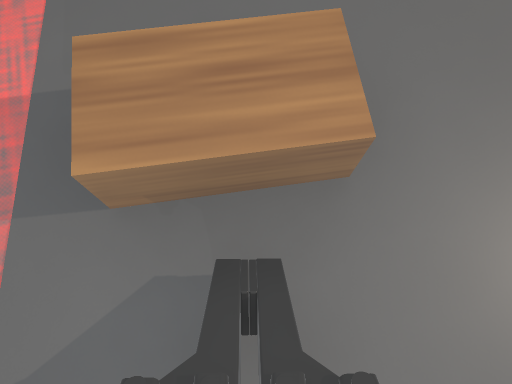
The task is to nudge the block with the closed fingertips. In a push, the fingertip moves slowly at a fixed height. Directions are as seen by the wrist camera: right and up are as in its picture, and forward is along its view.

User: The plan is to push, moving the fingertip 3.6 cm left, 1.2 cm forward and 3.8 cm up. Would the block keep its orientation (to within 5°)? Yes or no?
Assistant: No

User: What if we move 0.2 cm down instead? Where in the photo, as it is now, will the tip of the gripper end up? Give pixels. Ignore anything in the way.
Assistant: [248, 285]

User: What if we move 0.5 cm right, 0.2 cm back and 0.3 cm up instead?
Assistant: [263, 271]
